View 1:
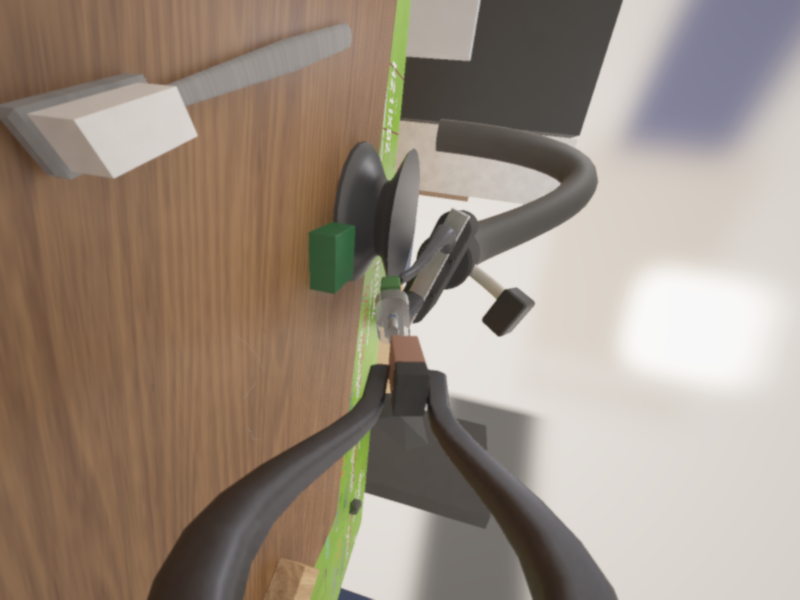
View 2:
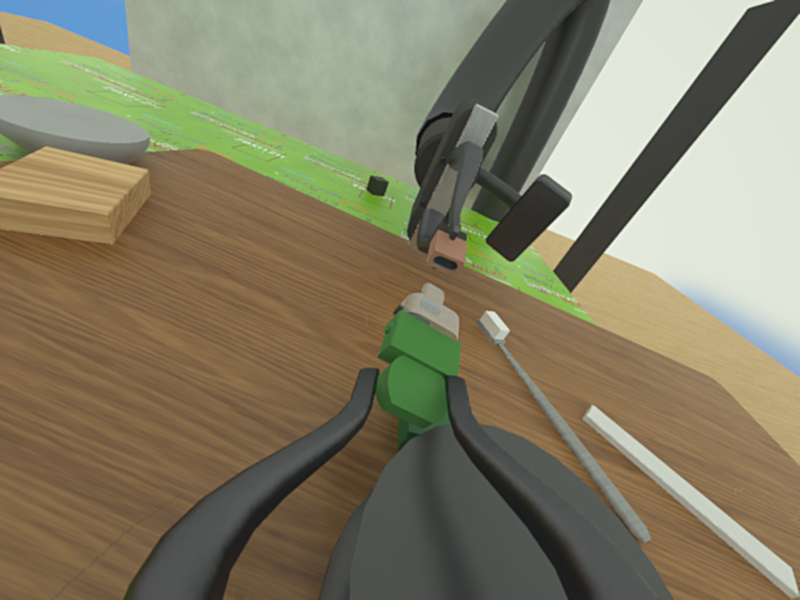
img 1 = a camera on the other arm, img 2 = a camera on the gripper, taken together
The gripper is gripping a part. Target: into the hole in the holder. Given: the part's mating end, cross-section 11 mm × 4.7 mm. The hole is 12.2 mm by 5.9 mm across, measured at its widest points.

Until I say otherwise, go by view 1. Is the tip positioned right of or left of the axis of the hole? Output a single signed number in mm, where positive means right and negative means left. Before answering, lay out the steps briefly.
Tip at (393, 336), hole at (402, 354)
Gap along the axis ≈ 18.4 mm
Pushed straight in, it lands at (397, 360)
Its miss has a component of 6.3 px left
Scale that way ≈ 2.56 px/mm
Offset = 6.3 / 2.56 = 2.5 mm
Answer: -2.5

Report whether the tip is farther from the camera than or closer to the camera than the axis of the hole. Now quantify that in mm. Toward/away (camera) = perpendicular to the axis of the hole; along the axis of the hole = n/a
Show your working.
View 1: tip at (393, 336), hole at (402, 354)
View 2: tip at (433, 289), hole at (445, 263)
Let g be the gap along the axis, d the offset away from view 1's camera, and s the offset to the right in view 1
s ≈ -2.5 mm
In view 1 it looks 8.4 mm out along the axis: 0.57 g - 0.82 d - 0.01 s = 8.4
In view 2 it looks -3.6 mm across the axis (right is positive): -0.82 d + 0.57 s = -3.6
Solving: g = 18.5 mm, d = 2.7 mm
Answer: 2.7 mm farther

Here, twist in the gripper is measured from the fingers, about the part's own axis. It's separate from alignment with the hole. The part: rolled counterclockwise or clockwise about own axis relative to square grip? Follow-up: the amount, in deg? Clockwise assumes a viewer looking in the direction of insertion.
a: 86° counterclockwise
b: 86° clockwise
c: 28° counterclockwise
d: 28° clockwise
d

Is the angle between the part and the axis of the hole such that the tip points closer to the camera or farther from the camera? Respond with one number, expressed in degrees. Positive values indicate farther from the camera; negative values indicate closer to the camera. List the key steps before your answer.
Tip at (393, 336)
50 mm back along its center line: (392, 298)
If it were straight, that would be at (386, 293)
The difference has a component of 5.6 px farther from the camera
At about 1.53 px/mm, that's 5.6 / 1.53 = 3.7 mm
Its back end leans asin(3.7 / 50) = 4° that way, so its tip points closer to the camera
Answer: -4

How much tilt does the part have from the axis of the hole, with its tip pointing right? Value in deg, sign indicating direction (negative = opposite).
-3

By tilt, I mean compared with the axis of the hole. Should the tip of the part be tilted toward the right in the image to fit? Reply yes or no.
yes

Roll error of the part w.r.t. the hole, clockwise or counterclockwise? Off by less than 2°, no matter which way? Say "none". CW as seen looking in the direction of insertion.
clockwise
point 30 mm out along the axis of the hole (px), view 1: (395, 318)
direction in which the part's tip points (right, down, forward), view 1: [0.04, 0.35, -0.94]
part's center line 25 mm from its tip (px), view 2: (425, 329)
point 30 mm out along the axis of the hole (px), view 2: (439, 309)
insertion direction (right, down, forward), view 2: [0.19, -0.75, 0.63]
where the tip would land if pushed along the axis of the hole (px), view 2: (438, 263)

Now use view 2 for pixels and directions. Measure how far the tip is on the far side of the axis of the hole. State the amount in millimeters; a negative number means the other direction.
0.6
